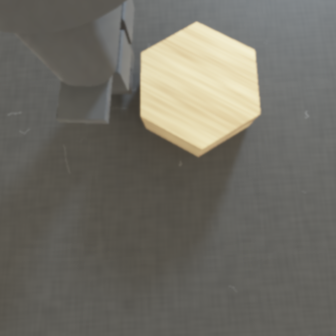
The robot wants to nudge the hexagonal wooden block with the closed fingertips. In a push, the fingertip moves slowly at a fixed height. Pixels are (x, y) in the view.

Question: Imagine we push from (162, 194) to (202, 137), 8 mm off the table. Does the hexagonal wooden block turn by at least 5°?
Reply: Yes.
